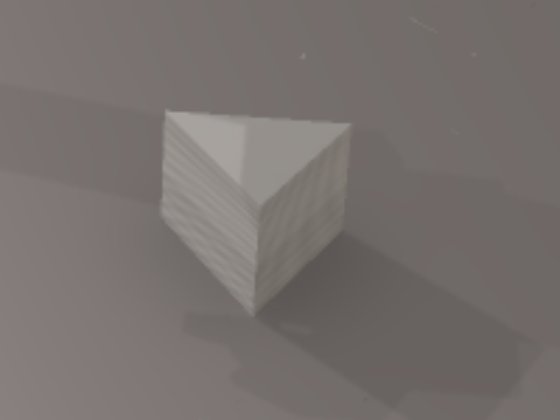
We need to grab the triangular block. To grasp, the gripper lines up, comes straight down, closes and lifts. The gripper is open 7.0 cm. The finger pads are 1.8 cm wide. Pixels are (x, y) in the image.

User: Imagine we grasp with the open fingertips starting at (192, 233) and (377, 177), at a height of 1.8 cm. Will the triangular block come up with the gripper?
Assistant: Yes
